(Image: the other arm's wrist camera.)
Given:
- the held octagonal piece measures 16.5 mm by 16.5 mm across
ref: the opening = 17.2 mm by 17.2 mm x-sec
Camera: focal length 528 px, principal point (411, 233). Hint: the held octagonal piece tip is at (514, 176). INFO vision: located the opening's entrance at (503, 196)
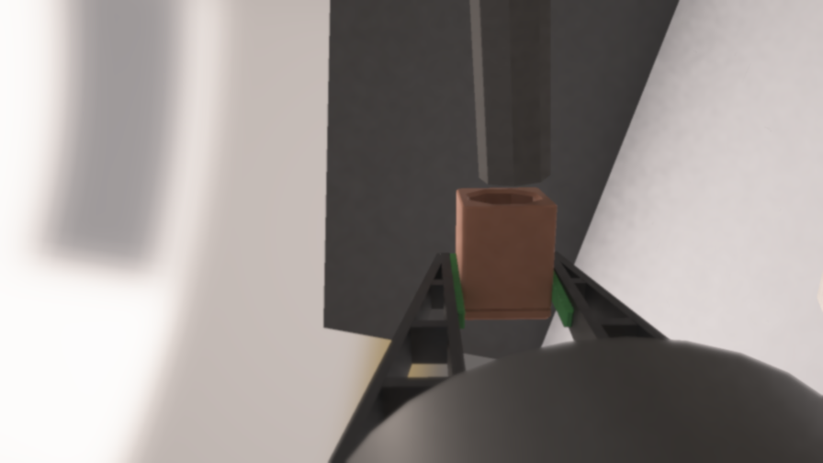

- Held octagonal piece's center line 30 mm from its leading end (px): (511, 51)
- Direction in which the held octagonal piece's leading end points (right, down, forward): [0.10, 0.92, 0.37]
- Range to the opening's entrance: 14.2 cm
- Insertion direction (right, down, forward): [0.02, 0.96, 0.28]
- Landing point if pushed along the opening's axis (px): (513, 199)

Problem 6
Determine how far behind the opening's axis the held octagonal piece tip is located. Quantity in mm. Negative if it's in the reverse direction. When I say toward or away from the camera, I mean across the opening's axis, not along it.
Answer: -4.4

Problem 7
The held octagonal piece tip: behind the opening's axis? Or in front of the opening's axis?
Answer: In front

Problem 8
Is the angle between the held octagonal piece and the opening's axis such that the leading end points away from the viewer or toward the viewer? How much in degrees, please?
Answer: Away, 6.5°

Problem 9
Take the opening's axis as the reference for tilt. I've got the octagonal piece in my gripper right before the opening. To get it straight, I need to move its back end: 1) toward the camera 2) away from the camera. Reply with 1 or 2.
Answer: 2

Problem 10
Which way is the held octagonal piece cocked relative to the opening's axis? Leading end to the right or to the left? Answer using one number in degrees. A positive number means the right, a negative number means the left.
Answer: 3.4

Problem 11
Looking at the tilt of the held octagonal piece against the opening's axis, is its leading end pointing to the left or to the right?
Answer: Right
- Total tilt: 7.3°
